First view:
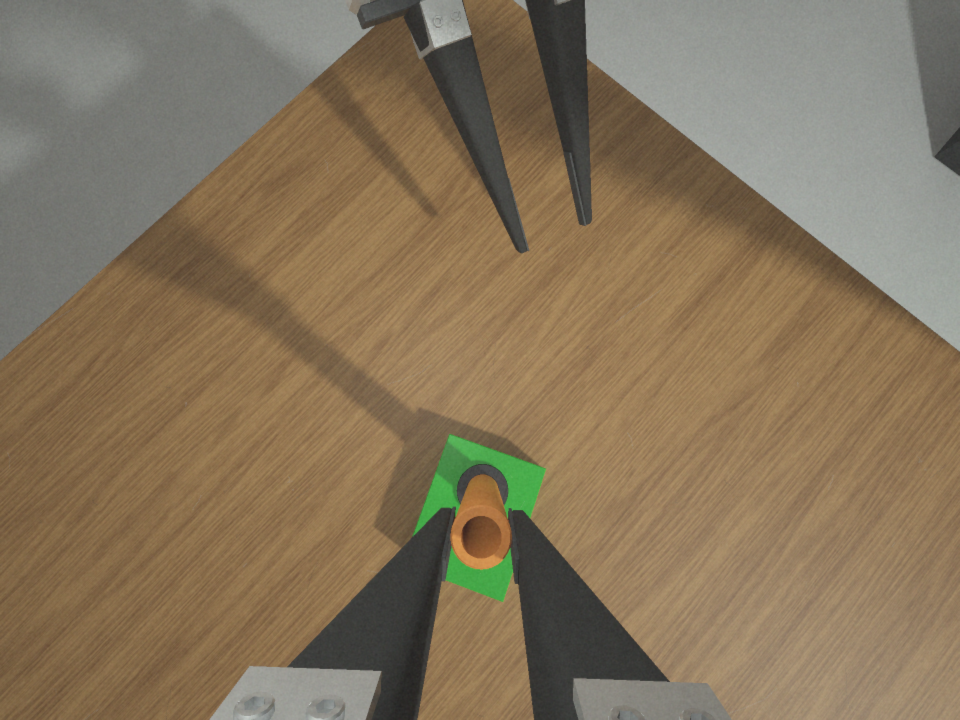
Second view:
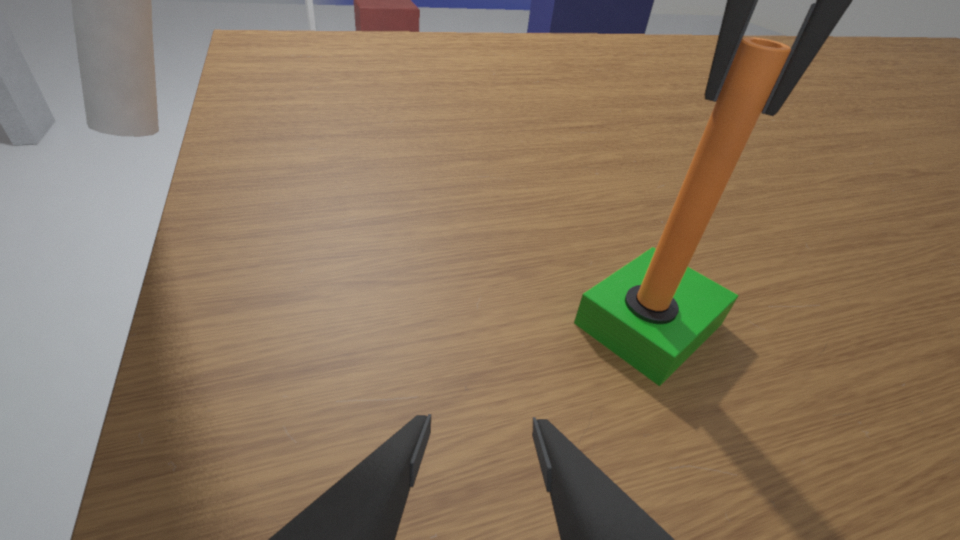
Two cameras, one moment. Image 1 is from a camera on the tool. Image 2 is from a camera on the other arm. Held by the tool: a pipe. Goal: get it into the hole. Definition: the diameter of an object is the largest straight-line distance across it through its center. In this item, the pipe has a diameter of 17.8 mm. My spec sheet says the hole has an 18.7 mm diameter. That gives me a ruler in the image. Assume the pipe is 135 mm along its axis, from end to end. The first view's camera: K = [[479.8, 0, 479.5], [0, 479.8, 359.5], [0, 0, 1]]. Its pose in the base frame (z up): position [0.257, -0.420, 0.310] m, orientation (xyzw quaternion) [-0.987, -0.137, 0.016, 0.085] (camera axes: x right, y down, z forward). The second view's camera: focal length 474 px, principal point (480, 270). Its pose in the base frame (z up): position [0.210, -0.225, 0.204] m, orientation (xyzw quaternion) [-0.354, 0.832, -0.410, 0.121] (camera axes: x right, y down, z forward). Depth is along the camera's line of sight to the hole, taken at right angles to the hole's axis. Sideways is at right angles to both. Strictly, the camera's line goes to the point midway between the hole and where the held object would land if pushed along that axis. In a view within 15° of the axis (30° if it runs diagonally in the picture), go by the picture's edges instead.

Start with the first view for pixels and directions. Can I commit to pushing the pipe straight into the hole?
Yes. It's lined up and straight, so slide it straight in.
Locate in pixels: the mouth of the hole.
(482, 490)
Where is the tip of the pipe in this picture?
(482, 490)
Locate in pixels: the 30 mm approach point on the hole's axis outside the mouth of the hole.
(482, 496)
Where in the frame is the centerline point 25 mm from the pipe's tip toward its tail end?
(482, 495)
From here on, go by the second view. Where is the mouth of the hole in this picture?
(652, 301)
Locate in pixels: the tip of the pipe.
(653, 299)
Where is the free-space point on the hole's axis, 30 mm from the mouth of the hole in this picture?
(670, 260)
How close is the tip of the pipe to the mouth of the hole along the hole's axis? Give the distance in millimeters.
1.5 mm
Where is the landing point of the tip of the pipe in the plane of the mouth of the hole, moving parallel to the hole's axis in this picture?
(652, 301)
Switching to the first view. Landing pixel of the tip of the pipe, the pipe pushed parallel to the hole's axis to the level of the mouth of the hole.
(482, 490)
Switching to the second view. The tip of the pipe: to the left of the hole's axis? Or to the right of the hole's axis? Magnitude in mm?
0.0 mm
